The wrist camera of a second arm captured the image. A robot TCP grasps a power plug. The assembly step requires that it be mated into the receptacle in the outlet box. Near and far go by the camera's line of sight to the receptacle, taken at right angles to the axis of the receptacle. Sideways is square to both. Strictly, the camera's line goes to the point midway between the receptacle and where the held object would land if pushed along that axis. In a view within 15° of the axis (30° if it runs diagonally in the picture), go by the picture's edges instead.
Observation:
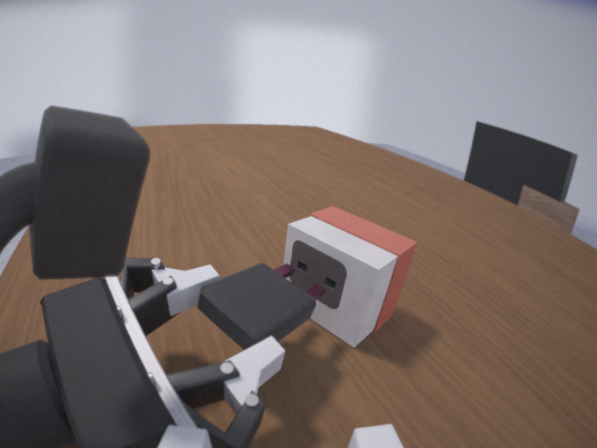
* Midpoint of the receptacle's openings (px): (315, 274)
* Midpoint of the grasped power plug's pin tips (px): (305, 278)
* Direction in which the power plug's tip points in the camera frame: [0.62, -0.17, 0.77]
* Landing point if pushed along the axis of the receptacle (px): (315, 273)
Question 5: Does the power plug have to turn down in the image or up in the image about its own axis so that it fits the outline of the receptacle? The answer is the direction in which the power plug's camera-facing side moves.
Up
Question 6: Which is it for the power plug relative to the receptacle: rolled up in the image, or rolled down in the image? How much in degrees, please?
8° down
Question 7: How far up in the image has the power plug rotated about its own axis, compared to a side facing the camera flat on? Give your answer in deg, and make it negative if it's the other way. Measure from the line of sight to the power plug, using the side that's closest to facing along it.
32
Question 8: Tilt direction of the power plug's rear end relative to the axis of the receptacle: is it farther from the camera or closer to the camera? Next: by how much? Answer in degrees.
11° closer
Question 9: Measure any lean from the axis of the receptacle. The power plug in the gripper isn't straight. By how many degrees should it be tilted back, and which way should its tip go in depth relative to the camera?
11°, tip toward the camera
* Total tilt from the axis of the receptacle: 11°
